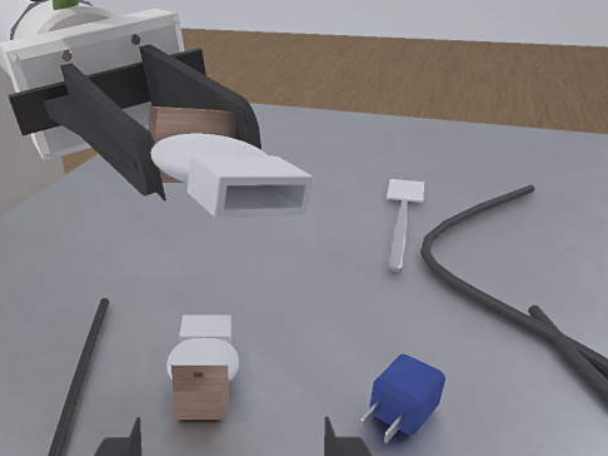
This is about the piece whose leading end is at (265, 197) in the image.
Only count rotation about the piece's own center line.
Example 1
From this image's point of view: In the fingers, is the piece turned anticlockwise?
No

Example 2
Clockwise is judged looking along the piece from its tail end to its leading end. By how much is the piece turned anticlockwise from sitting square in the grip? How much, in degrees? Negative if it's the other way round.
17
